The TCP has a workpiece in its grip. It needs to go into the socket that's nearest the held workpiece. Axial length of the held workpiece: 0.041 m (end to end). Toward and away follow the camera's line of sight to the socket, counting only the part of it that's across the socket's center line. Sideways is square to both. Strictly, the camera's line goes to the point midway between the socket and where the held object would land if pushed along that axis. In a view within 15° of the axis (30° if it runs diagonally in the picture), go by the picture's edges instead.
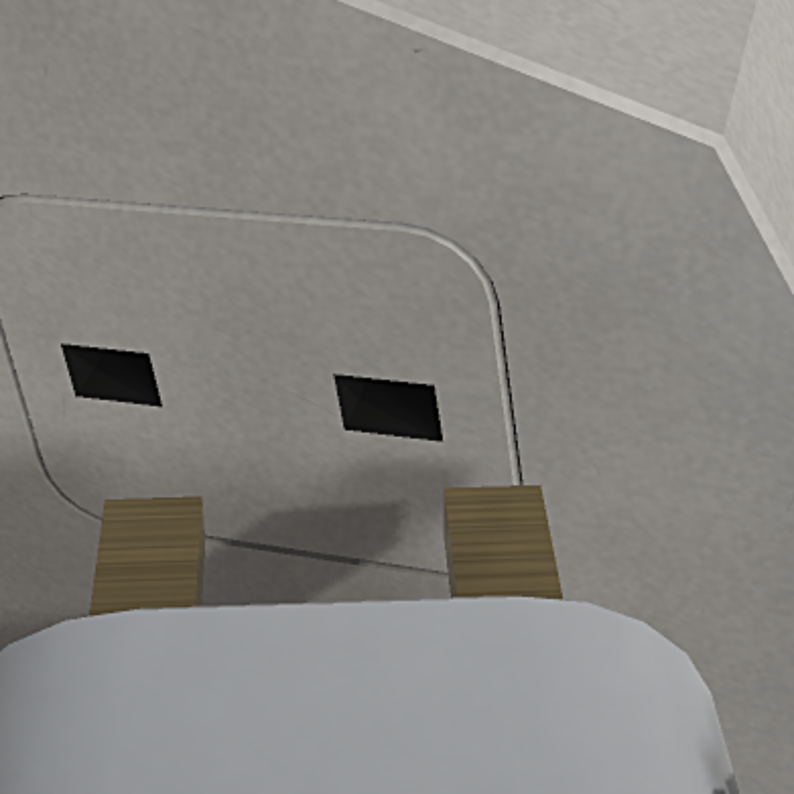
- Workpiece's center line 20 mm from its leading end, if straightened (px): [205, 768]
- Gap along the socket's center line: 10.2 mm
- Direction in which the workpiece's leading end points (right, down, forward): [-0.03, -0.45, 0.89]
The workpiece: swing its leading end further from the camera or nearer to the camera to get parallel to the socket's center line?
Nearer
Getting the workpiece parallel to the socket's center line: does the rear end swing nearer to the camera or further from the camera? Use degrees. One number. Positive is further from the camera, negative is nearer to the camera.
+11
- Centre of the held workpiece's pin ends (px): [323, 510]
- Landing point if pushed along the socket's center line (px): [371, 406]
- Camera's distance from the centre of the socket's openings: 12.4 cm
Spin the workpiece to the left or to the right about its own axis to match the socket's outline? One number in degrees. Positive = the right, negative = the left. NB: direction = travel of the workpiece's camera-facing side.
-7
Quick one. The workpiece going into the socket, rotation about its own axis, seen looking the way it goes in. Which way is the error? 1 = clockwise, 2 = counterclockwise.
1
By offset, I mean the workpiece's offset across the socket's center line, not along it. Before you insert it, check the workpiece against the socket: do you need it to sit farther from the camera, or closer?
Farther
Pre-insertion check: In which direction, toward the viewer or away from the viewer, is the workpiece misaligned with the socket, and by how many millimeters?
Toward the viewer, 4.7 mm
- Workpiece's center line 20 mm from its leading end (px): [331, 771]
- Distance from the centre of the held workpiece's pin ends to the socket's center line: 9.7 mm
